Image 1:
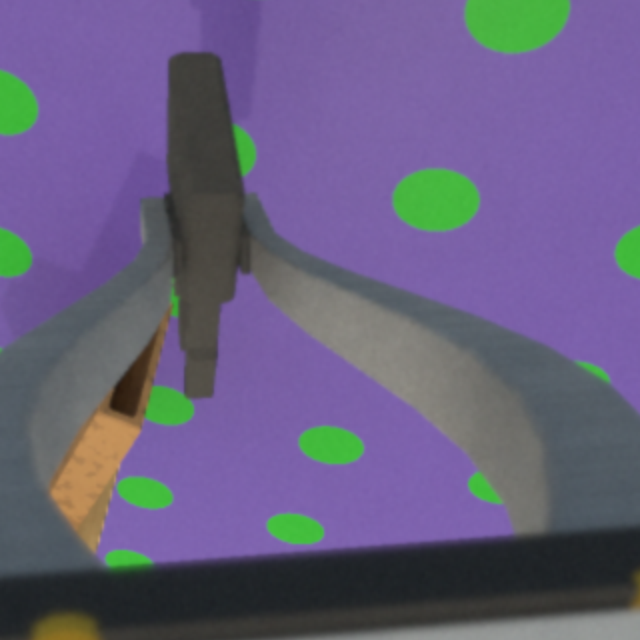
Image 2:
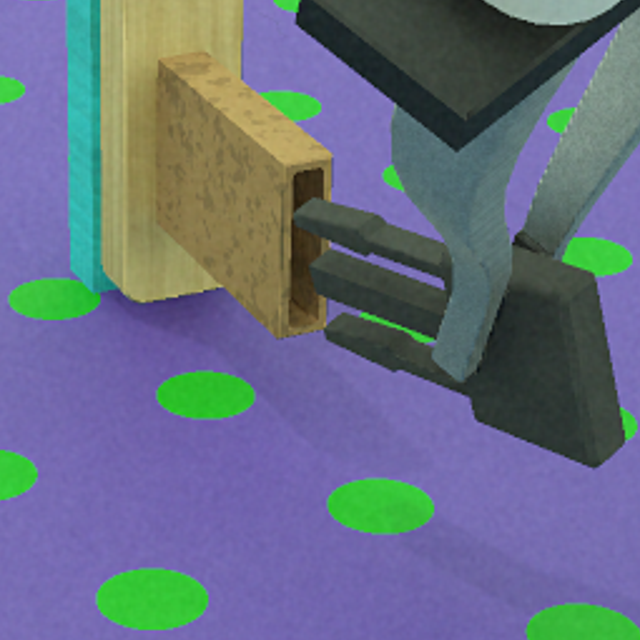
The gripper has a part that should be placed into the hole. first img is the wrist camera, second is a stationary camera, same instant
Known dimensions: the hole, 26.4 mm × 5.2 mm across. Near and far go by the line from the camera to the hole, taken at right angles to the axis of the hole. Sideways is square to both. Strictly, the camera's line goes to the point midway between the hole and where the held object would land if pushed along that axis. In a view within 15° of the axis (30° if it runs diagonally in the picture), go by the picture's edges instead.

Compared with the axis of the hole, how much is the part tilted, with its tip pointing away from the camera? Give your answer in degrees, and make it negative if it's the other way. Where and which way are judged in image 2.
-10
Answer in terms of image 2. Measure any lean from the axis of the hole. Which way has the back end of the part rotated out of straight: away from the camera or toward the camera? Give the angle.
Away from the camera, 10°
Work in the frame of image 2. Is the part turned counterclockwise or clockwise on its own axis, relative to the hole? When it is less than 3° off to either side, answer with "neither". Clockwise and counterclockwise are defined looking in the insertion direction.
Counterclockwise
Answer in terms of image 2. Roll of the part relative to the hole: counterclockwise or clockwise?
Counterclockwise
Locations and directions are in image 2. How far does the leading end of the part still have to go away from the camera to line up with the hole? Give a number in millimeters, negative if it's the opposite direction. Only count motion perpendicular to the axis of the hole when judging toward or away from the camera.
7.5
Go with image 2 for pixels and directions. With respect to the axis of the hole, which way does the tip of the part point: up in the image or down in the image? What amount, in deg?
16° down
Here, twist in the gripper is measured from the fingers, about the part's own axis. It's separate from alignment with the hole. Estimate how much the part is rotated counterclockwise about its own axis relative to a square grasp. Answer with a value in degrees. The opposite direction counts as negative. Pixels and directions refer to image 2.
0
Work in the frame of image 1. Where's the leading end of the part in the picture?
(192, 339)
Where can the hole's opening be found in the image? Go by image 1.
(138, 354)
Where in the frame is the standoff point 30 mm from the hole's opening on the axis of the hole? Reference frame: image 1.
(195, 256)
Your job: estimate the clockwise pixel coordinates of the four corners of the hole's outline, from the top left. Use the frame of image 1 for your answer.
(140, 296), (165, 305), (135, 419), (107, 408)
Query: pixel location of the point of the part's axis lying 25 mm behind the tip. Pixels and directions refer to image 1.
(197, 244)
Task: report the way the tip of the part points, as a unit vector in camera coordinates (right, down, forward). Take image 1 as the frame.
[-0.03, 0.69, 0.72]
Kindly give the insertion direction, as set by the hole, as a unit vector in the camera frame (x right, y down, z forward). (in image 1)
[-0.35, 0.65, 0.67]
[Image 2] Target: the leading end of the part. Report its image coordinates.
(320, 270)
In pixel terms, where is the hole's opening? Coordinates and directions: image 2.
(306, 249)
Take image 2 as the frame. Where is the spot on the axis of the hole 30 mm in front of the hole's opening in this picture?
(401, 333)
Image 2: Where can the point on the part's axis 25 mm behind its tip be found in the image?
(449, 318)
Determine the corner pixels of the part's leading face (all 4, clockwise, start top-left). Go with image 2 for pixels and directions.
(292, 213), (314, 196), (347, 324), (326, 341)
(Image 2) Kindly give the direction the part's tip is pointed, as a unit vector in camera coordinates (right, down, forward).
[-0.65, -0.30, 0.70]
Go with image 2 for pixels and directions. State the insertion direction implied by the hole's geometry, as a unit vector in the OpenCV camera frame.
[-0.38, -0.44, 0.81]
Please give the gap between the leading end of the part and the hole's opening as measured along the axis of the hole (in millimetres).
15.9
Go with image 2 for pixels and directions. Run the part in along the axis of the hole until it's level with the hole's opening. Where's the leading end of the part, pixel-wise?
(272, 226)
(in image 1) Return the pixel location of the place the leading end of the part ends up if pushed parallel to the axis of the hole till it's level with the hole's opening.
(161, 387)
